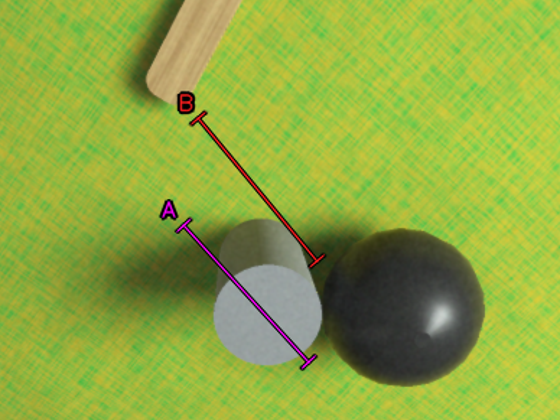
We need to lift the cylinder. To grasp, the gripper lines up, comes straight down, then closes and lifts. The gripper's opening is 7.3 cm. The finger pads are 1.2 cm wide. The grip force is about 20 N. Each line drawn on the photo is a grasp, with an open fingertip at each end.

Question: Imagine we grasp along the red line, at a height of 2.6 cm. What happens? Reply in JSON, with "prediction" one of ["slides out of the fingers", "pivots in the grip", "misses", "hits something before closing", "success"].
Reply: {"prediction": "hits something before closing"}
